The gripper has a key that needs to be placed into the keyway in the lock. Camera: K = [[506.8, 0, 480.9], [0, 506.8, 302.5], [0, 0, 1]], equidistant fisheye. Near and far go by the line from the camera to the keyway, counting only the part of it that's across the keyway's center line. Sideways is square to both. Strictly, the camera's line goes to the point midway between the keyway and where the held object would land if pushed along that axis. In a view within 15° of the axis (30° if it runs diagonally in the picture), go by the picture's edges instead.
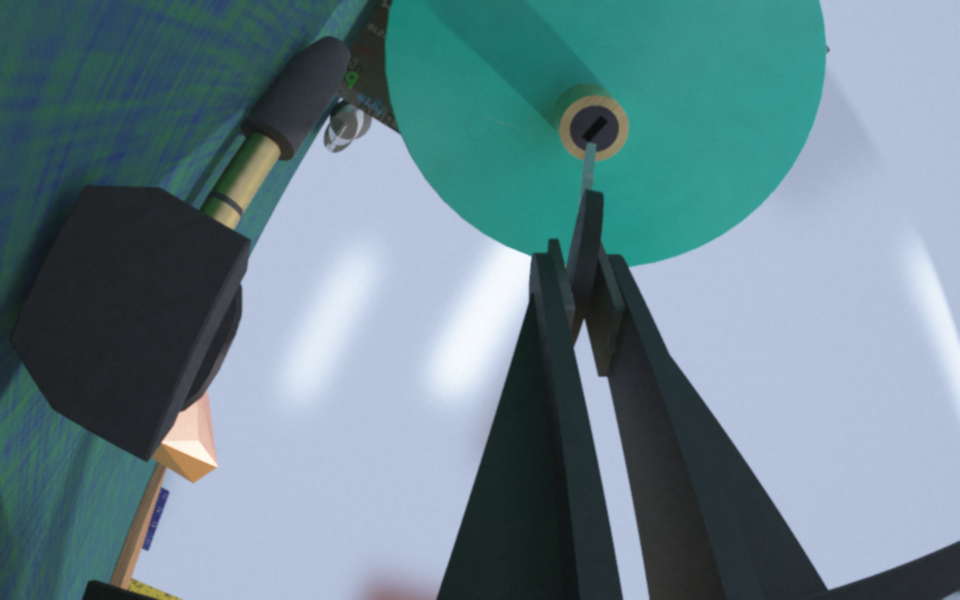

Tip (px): (590, 148)
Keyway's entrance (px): (594, 129)
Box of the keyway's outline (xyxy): [580, 115, 608, 143]
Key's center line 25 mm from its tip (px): (584, 207)
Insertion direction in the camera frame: [-0.01, -0.62, 0.78]
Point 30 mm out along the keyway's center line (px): (624, 177)
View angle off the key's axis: 29 degrees
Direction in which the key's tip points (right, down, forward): [0.21, -0.73, 0.66]
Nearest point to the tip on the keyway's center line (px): (600, 138)
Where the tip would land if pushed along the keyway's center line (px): (584, 138)
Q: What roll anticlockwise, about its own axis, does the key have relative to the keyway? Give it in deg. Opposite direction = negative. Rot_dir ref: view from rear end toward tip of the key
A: 32
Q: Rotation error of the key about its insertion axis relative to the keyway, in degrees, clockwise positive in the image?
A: -32
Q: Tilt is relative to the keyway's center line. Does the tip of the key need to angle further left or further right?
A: Further left
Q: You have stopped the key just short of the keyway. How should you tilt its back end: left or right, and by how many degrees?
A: Right, 16°
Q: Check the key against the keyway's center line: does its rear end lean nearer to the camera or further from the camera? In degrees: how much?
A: 1 degree further
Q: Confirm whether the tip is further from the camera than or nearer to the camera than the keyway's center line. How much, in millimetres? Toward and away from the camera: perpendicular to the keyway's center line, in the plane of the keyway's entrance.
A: 0.9 mm further
